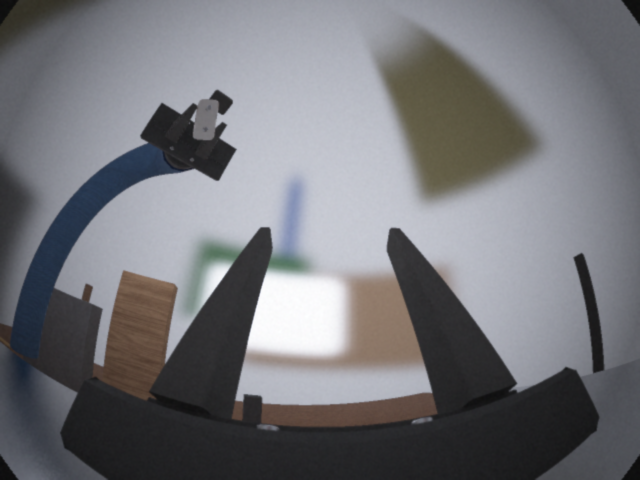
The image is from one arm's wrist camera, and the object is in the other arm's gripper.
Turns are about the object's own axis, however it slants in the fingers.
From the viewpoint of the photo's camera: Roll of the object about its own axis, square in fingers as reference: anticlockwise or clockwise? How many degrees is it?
27 degrees anticlockwise

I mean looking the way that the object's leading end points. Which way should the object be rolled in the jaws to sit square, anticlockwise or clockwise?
Anticlockwise

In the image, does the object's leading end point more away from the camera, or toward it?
Toward
